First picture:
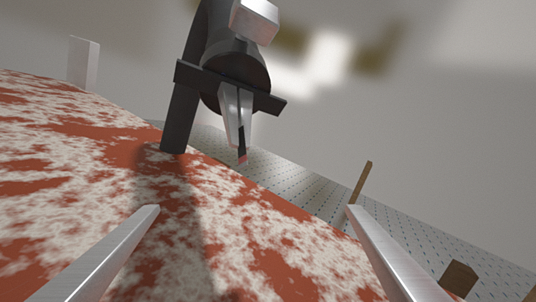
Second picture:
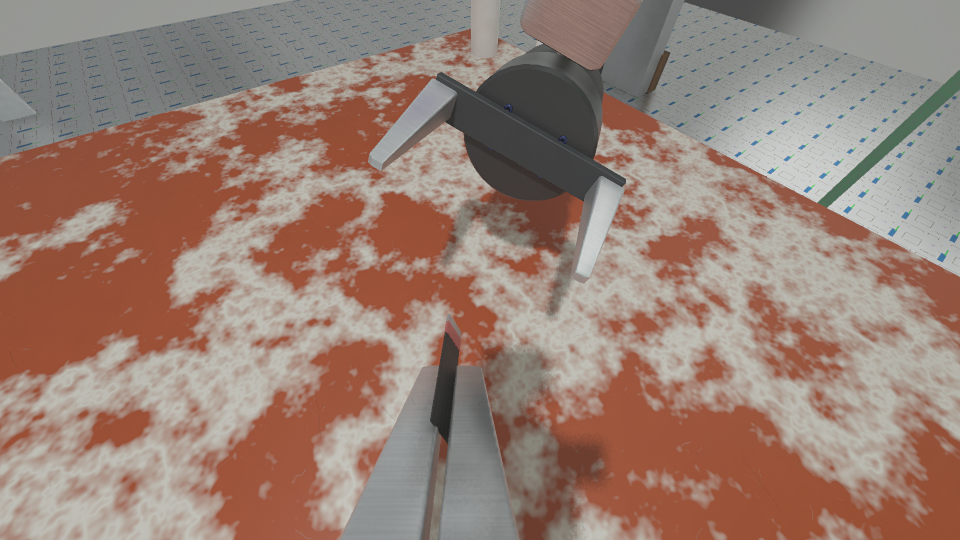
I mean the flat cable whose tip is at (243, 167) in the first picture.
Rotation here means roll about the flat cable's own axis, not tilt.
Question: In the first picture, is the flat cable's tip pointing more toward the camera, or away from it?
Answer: toward
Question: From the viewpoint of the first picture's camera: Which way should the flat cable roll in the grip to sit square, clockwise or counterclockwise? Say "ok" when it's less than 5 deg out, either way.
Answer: counterclockwise
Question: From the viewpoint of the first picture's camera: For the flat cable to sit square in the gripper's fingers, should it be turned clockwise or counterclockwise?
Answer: counterclockwise
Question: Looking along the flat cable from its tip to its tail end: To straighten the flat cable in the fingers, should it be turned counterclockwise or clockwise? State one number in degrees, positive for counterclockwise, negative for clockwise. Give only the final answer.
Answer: 27
